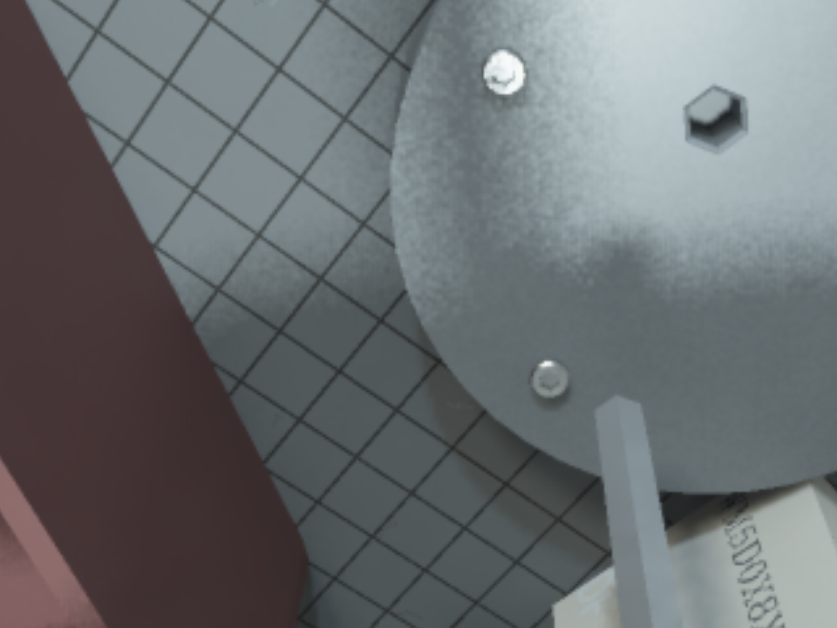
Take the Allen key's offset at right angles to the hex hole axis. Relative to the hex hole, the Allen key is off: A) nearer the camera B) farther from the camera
B
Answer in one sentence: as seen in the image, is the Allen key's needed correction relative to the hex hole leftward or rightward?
Its needed correction is rightward.
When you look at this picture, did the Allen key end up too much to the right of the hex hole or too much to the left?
left
